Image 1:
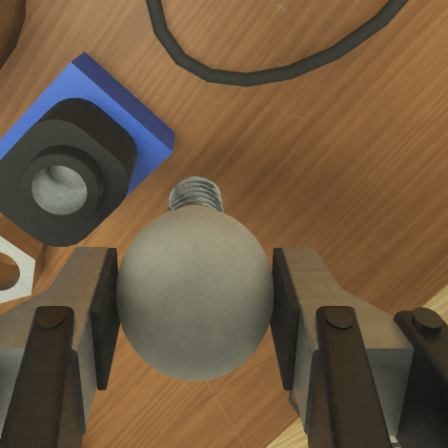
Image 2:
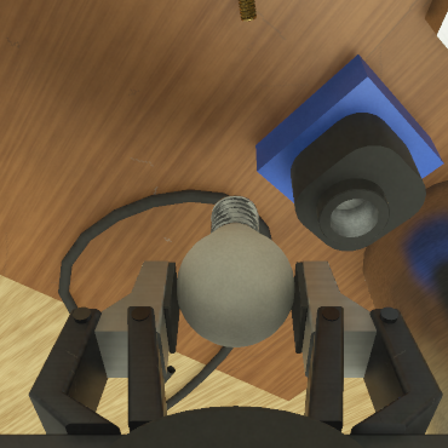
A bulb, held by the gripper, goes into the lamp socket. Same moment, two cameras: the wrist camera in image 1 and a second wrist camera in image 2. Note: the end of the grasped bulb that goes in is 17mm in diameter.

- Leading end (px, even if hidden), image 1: [196, 198]
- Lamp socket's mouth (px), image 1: [59, 190]
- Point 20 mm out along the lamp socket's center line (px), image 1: [36, 227]
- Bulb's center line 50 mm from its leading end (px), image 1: [194, 329]
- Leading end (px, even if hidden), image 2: [234, 213]
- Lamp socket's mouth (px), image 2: [354, 218]
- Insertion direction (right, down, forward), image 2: [0.00, -0.69, 0.72]
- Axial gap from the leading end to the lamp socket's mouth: 0 mm
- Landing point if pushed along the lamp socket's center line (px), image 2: [234, 213]
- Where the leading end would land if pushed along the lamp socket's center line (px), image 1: [196, 197]
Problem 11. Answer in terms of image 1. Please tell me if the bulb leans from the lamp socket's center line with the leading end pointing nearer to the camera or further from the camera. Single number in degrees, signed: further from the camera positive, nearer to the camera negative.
-1
